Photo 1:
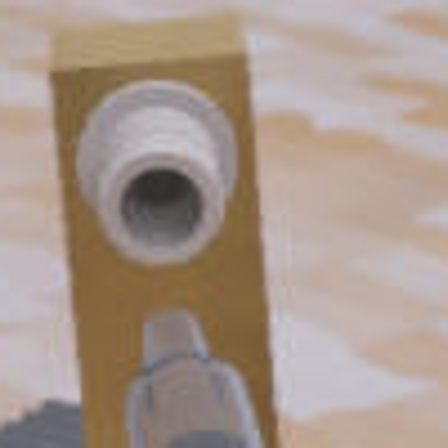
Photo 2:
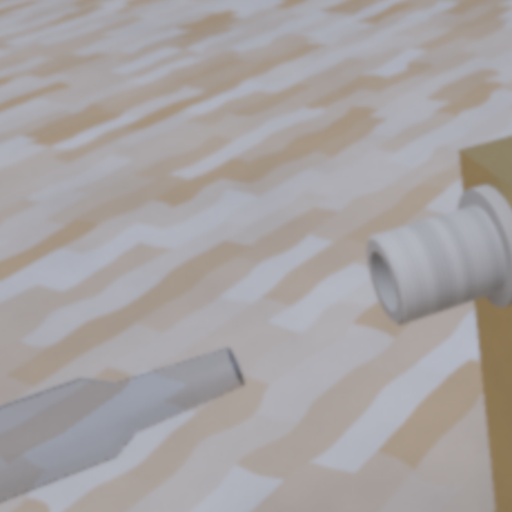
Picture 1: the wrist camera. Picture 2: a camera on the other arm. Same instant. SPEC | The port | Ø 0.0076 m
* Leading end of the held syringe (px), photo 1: [171, 336]
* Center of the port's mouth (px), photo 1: [161, 208]
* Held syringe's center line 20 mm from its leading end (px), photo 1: [192, 433]
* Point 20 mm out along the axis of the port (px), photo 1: [168, 282]
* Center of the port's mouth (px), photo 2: [383, 281]
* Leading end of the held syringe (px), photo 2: [236, 366]
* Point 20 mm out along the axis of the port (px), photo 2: [220, 333]
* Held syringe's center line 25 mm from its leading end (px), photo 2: [10, 450]
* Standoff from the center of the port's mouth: 19 mm
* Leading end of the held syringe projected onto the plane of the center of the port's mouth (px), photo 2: [389, 315]
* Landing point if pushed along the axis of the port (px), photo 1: [164, 259]
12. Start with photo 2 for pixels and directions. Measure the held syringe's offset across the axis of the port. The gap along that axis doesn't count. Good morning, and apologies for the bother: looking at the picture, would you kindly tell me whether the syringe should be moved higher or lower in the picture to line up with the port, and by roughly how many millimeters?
Higher, by 4 mm
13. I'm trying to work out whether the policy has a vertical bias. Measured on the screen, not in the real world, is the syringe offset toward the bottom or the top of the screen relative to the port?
Bottom
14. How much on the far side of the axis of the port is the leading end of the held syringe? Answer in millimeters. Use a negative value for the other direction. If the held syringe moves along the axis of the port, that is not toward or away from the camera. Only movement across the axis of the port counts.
3
